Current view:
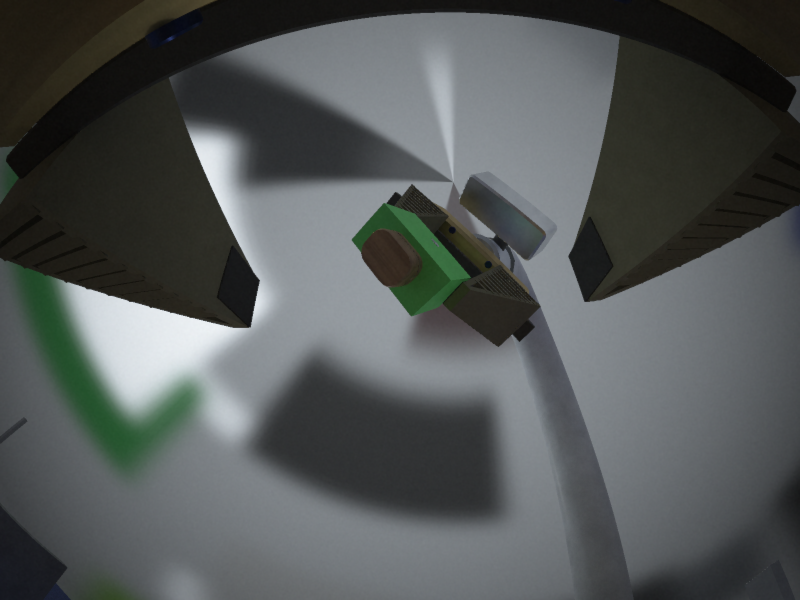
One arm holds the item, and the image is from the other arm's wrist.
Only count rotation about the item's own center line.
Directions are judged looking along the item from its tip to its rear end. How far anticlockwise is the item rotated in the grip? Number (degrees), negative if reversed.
-5
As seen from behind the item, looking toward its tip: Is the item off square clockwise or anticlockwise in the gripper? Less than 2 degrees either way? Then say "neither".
anticlockwise
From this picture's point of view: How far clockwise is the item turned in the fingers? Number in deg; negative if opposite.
5
